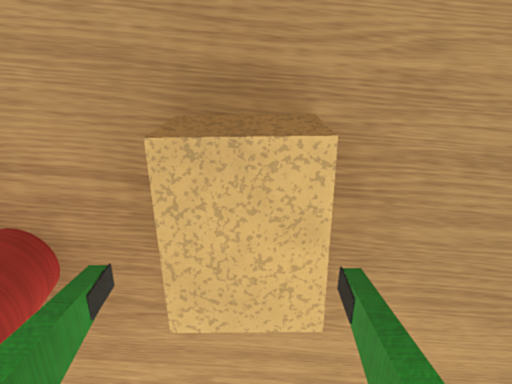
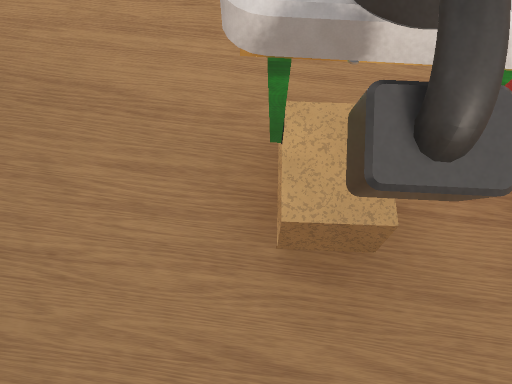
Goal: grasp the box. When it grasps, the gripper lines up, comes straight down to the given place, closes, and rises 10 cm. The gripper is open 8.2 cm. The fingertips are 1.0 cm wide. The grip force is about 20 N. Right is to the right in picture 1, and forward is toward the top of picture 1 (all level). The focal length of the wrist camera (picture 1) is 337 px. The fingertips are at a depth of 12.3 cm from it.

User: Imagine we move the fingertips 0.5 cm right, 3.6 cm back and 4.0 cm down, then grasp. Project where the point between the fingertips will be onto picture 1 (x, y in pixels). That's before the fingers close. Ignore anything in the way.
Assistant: (245, 288)

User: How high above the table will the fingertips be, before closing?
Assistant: 2.5 cm

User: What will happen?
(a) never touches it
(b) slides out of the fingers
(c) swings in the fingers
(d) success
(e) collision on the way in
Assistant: d

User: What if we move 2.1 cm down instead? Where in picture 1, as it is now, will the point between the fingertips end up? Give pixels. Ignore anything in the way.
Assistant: (229, 246)

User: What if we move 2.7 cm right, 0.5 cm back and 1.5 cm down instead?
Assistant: (294, 264)
